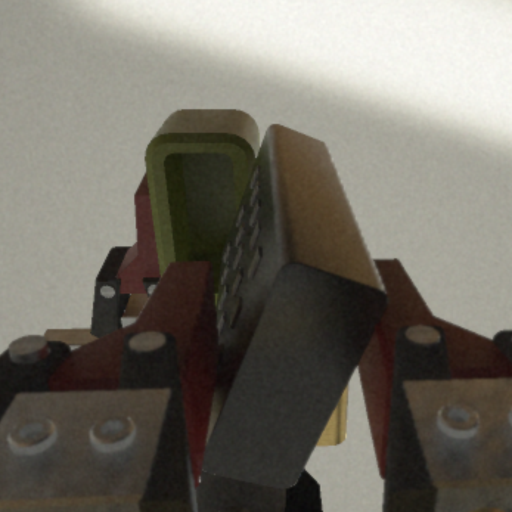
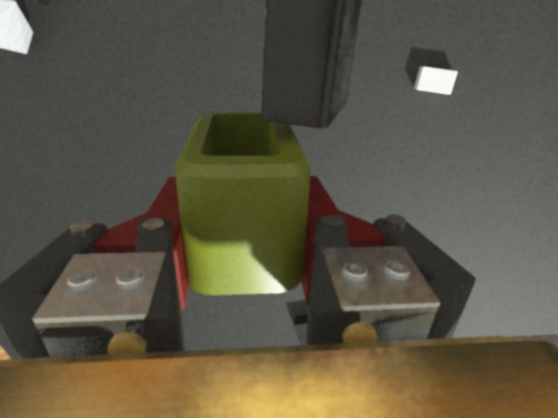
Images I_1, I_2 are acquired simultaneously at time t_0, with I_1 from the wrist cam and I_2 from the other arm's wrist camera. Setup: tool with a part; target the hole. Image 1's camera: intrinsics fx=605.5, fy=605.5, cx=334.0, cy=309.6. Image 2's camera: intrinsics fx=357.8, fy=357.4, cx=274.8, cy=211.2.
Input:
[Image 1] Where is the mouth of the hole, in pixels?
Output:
(204, 227)

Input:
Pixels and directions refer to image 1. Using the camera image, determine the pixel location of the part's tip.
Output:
(273, 204)

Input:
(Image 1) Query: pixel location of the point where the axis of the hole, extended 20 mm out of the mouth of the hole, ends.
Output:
(196, 257)

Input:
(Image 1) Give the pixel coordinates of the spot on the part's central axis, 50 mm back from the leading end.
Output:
(280, 288)

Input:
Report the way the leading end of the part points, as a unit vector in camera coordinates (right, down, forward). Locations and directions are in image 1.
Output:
[-0.11, -0.50, 0.86]

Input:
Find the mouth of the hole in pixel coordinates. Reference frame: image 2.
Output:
(241, 130)

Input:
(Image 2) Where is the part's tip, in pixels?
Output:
(309, 110)

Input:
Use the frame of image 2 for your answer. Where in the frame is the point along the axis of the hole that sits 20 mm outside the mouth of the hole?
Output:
(240, 50)

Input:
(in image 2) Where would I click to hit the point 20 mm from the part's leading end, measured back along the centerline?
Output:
(317, 34)

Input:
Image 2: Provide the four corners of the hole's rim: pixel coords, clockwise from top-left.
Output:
(213, 113), (269, 114), (283, 155), (199, 156)

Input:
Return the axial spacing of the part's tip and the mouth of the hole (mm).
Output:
4 mm

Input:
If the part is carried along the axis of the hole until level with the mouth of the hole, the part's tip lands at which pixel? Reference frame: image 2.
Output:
(308, 123)

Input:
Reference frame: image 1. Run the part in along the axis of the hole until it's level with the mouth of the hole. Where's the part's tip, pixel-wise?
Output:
(273, 199)

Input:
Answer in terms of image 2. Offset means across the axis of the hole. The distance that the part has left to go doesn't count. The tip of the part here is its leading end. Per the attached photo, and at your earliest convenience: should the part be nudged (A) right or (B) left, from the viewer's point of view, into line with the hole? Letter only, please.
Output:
B

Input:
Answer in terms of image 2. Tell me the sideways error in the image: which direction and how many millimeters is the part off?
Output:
Right, 19 mm

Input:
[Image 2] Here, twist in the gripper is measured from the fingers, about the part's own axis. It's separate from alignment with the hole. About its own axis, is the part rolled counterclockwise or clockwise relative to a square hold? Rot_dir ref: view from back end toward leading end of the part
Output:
Clockwise

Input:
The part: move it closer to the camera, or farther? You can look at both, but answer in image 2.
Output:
Closer

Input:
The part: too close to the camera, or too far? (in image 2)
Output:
Too far

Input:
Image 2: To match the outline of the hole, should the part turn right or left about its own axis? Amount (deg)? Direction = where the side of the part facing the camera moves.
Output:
Right, 22°

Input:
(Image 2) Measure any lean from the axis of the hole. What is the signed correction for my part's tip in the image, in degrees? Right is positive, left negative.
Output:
2°

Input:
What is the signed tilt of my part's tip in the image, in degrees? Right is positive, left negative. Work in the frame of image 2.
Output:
-2°

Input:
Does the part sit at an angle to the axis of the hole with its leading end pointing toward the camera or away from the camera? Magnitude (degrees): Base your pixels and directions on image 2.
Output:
0°

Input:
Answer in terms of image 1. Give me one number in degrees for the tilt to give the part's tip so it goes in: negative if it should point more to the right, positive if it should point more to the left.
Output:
-2°

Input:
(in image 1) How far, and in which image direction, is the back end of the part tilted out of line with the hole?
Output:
2° to the right

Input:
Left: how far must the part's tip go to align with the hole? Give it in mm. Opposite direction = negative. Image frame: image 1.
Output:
18

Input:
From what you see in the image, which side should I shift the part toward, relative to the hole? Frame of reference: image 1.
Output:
The left
